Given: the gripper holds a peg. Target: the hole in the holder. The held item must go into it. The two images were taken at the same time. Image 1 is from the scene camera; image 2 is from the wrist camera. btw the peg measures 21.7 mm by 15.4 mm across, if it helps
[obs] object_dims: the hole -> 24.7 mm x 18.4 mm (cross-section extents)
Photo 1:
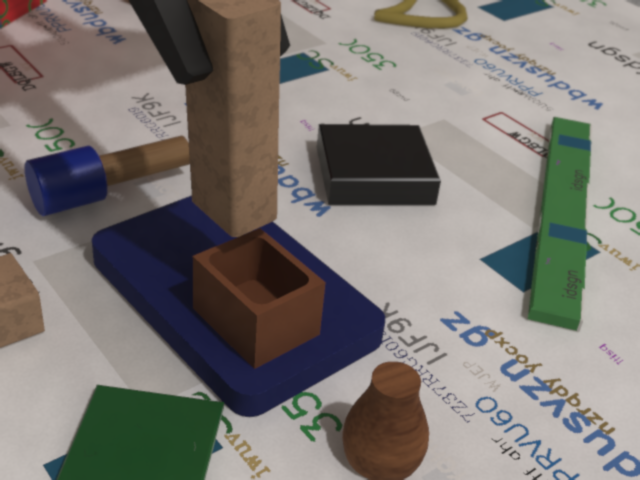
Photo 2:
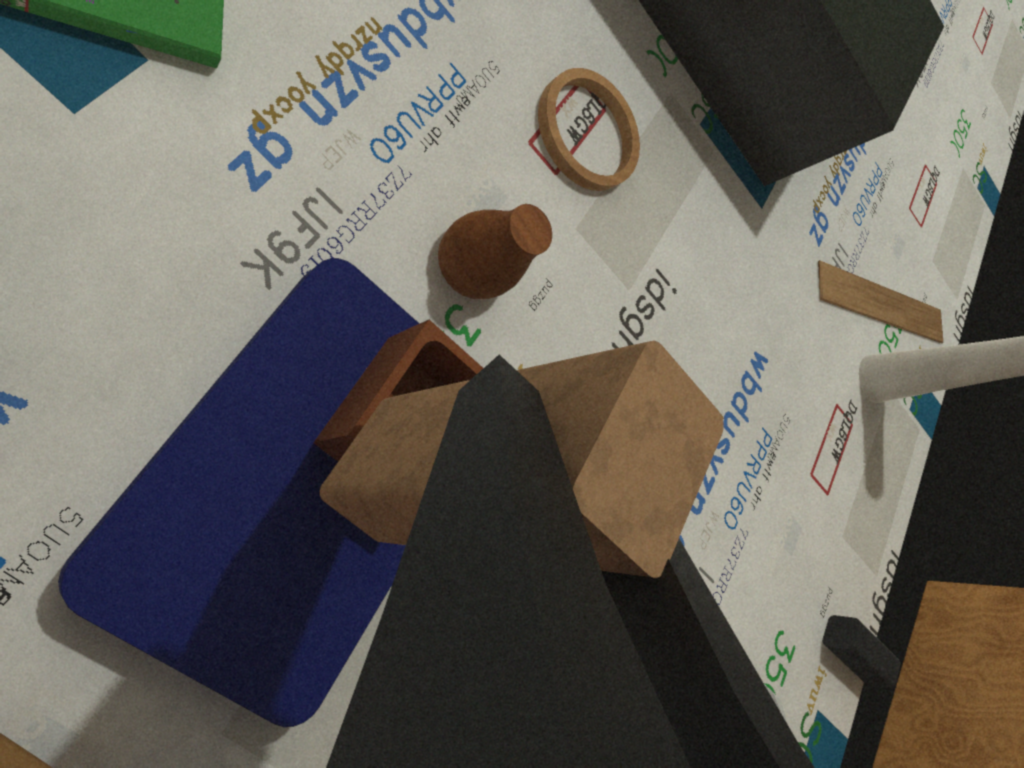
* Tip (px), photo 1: [234, 208]
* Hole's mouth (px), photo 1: [258, 269]
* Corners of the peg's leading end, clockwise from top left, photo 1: [189, 198], [234, 180], [280, 217], [233, 239]
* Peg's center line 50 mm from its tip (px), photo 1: [230, 43]
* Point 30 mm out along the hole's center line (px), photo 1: [263, 175]
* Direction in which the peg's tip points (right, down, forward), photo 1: [-0.04, 0.77, 0.64]
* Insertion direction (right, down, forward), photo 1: [-0.08, 0.79, 0.61]
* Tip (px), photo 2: [385, 468]
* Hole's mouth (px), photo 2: [434, 410]
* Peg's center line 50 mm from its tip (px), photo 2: [576, 459]
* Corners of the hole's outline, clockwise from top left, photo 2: [431, 333], [495, 390], [436, 489], [363, 432]
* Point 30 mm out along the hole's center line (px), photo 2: [521, 389]
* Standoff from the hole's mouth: 7.6 mm
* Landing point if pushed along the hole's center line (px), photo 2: [367, 470]
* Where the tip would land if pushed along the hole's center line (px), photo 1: [233, 230]
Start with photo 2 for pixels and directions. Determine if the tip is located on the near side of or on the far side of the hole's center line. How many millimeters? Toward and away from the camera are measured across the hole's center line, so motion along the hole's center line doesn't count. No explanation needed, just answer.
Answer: Near side, 15.8 mm
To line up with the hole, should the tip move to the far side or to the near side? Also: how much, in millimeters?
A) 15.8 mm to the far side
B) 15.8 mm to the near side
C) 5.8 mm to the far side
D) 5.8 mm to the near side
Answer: A
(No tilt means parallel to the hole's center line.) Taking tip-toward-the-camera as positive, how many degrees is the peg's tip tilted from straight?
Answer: 2 degrees
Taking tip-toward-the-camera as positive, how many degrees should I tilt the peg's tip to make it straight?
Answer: -2 degrees
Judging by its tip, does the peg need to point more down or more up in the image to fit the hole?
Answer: down
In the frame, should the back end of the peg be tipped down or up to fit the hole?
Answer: up
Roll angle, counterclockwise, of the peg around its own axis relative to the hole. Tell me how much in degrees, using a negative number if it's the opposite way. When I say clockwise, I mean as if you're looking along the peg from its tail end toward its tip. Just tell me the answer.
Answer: -1
